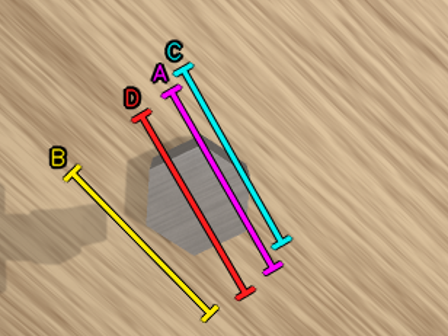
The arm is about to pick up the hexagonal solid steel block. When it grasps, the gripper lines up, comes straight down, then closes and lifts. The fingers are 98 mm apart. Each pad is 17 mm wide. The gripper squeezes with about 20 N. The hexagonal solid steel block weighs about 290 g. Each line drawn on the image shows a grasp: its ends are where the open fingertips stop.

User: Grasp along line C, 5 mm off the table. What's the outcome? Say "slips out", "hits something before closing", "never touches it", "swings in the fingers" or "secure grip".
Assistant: slips out
